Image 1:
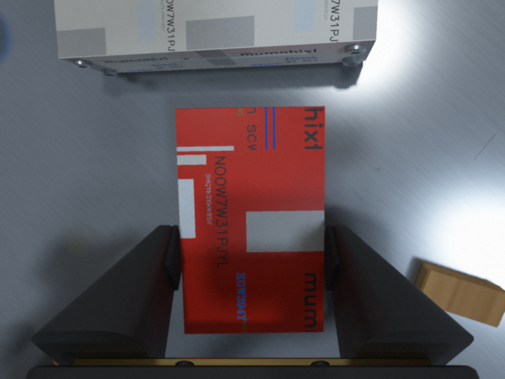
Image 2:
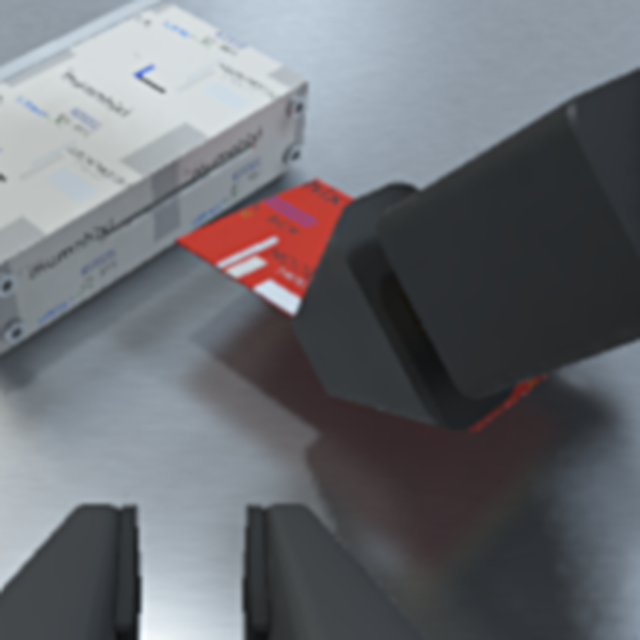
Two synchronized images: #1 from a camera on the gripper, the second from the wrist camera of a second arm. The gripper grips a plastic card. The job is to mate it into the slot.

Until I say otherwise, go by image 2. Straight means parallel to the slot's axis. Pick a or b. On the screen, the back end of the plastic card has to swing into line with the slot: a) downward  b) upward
a
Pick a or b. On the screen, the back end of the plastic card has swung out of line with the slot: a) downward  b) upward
b
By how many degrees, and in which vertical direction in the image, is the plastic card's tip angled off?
2° down
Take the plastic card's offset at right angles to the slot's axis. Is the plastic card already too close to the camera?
No
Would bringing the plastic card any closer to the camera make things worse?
No
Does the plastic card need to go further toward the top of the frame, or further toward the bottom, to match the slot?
Further toward the bottom
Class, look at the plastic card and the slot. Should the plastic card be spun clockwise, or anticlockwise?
anticlockwise
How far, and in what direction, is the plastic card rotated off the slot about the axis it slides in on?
12 degrees clockwise
